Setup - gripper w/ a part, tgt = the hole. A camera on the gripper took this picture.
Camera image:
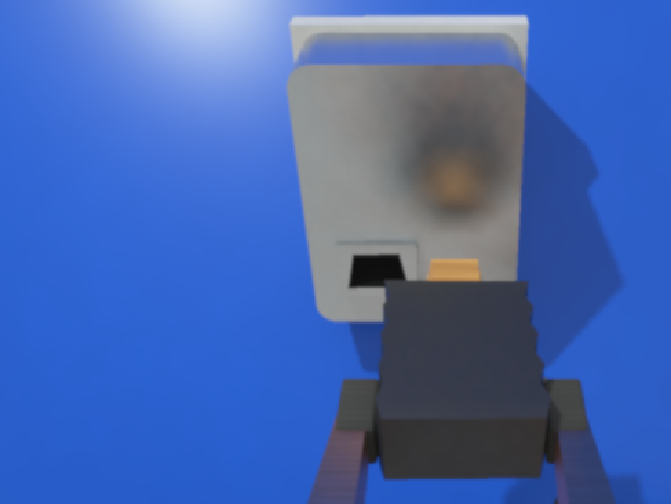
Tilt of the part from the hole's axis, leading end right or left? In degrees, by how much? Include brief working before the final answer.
Leading end at (454, 274)
50 mm back along its center line: (460, 387)
If it were straight, that would be at (455, 394)
The difference has a component of 4.0 px right
At about 4.53 px/mm, that's 4.0 / 4.53 = 0.9 mm
Its tail end leans asin(0.9 / 50) = 1° that way, so its leading end points left
=> left, 1 degree
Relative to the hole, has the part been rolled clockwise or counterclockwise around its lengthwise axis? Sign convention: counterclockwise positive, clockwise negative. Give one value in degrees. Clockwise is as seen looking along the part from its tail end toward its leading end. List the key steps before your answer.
Across its leading end, its midline runs from (425, 274) to (483, 274)
Matched to the hole, that would run from (425, 275) to (483, 274)
So it's rolled about 1° clockwise
=> -1
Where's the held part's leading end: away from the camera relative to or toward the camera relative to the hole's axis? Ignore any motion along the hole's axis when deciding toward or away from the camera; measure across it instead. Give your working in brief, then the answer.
Leading end at (454, 274), hole at (377, 271)
Gap along the axis ≈ 15.2 mm
Pushed straight in, it lands at (454, 246)
Its miss has a component of 30.7 px toward the camera
Scale that way ≈ 3.06 px/mm
Offset = 30.7 / 3.06 = 10.0 mm
=> toward
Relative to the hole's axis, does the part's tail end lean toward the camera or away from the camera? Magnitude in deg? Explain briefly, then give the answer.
Leading end at (454, 274)
50 mm back along its center line: (460, 387)
If it were straight, that would be at (455, 394)
The difference has a component of 7.1 px toward the camera
At about 3.49 px/mm, that's 7.1 / 3.49 = 2.0 mm
Its tail end leans asin(2.0 / 50) = 2° that way, so its leading end points away from the camera
=> toward, 2 degrees
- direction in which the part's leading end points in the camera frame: [-0.03, -0.62, 0.78]
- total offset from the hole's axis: 23.6 mm
